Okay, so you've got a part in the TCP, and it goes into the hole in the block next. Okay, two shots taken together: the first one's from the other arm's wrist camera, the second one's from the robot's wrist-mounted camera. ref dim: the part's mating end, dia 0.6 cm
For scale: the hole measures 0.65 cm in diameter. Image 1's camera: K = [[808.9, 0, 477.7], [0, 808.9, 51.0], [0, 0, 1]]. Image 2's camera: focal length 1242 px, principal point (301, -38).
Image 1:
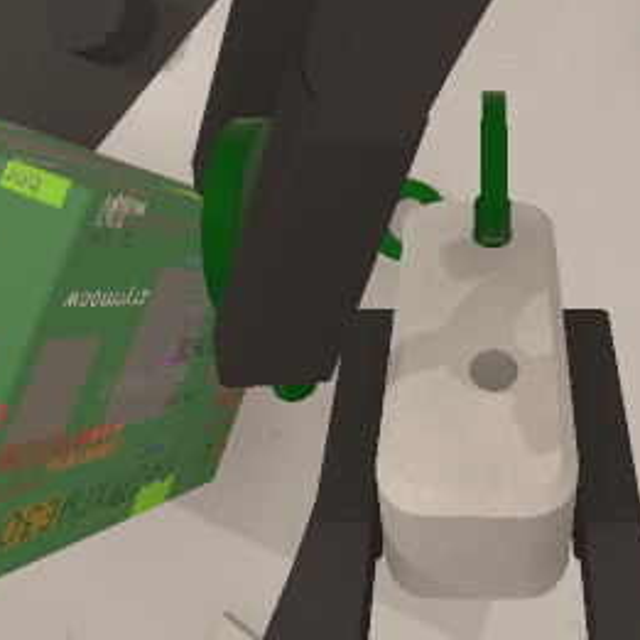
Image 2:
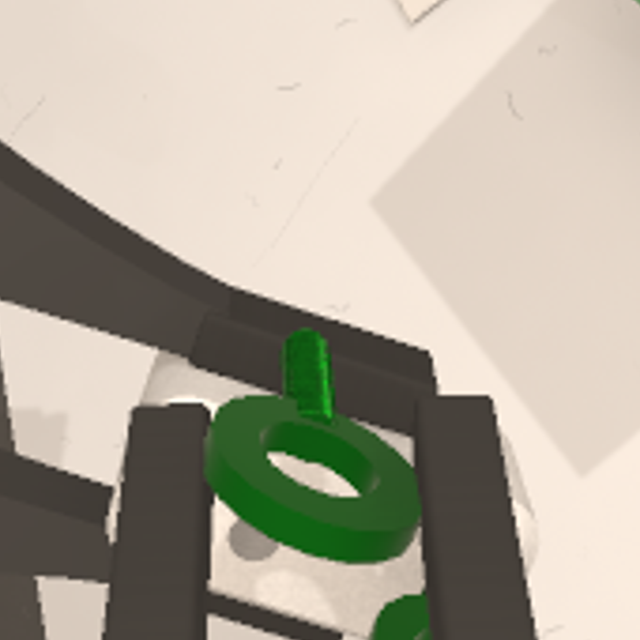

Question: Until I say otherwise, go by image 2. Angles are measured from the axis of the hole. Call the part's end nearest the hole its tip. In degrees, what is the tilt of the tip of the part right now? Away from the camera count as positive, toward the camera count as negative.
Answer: +3°
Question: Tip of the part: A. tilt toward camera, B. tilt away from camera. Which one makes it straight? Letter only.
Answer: A
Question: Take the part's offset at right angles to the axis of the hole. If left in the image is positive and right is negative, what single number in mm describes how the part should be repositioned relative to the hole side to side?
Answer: +5.8 mm
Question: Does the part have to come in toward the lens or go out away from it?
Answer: out
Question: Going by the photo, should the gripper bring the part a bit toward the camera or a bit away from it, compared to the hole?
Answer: A bit away from the camera, 25.0 mm.
